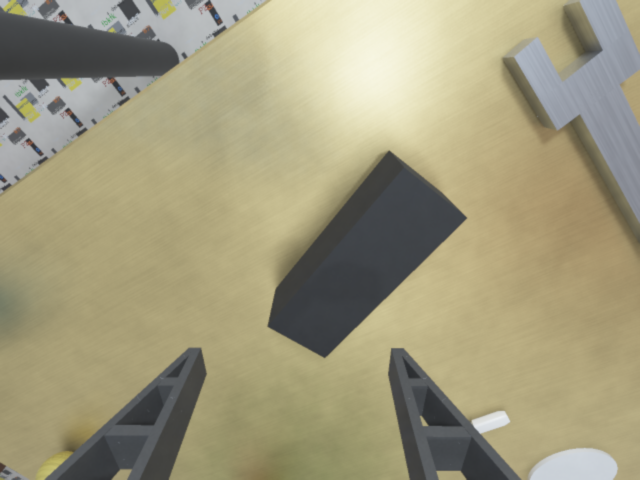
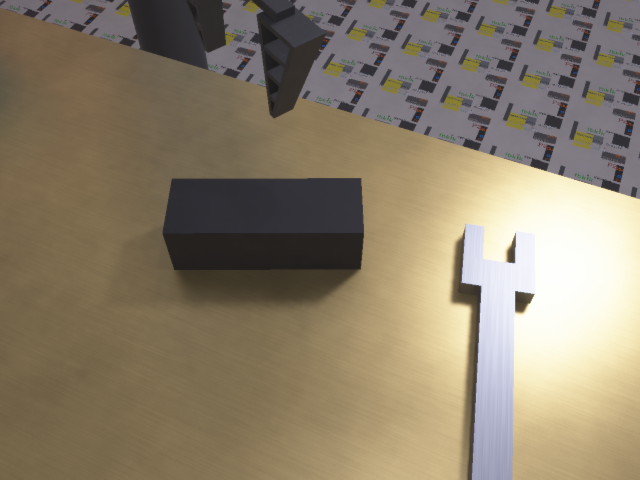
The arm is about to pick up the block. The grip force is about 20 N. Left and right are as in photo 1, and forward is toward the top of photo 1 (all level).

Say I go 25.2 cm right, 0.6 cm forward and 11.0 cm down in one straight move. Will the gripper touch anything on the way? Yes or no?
No
